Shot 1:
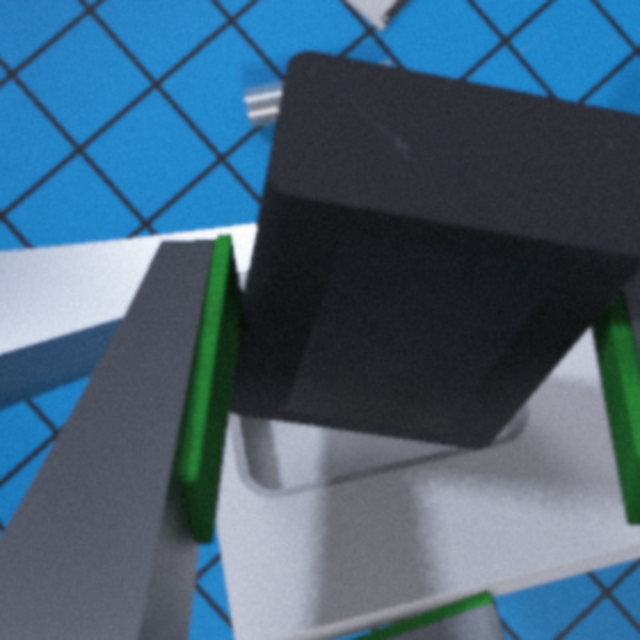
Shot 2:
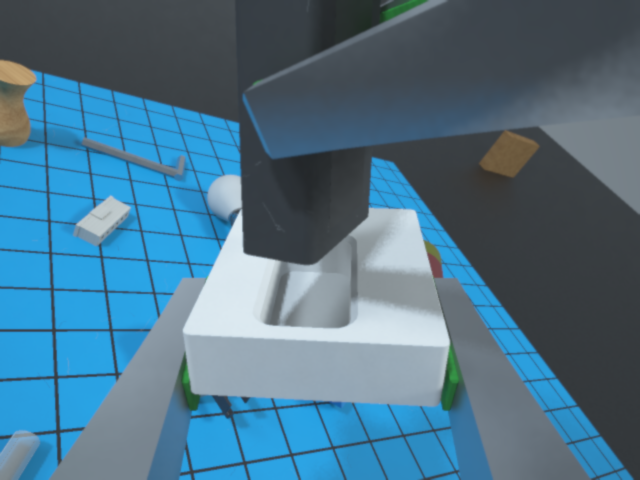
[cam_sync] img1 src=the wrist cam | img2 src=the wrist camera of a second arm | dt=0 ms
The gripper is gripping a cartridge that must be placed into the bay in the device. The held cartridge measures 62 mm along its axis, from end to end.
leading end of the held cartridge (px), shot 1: (365, 376)
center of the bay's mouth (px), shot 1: (377, 395)
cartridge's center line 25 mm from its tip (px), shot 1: (399, 305)
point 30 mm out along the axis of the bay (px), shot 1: (388, 322)
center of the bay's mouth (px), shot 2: (310, 272)
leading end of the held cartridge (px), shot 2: (312, 232)
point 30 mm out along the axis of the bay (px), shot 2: (311, 152)
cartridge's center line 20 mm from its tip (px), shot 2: (313, 143)
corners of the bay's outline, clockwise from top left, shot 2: (281, 233), (351, 235), (350, 325), (256, 320)
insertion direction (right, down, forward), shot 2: [-0.01, 0.89, 0.46]
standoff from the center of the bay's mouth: 12 mm
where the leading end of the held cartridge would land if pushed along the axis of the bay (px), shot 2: (312, 277)
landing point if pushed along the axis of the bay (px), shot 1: (362, 402)
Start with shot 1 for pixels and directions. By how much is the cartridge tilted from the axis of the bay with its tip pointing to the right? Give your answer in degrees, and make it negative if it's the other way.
-7
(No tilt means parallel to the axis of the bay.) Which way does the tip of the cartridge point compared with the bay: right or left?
Left
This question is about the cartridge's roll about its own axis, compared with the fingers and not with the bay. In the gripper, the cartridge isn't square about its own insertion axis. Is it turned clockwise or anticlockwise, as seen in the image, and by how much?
clockwise, 7°
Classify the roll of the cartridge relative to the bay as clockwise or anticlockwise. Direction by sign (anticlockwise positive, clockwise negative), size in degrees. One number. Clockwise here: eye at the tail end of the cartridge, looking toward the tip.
-19
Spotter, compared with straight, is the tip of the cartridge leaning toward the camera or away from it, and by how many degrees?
Toward the camera, 2°
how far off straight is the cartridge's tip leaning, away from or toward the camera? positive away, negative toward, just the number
-2°
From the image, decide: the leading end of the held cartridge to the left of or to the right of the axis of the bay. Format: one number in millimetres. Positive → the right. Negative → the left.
-2
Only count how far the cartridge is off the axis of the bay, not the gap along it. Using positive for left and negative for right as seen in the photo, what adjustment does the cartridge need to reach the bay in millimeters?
-2 mm
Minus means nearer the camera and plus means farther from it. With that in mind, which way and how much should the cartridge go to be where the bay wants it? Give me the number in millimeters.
+1 mm
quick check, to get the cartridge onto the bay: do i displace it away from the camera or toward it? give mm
away from the camera, 1 mm
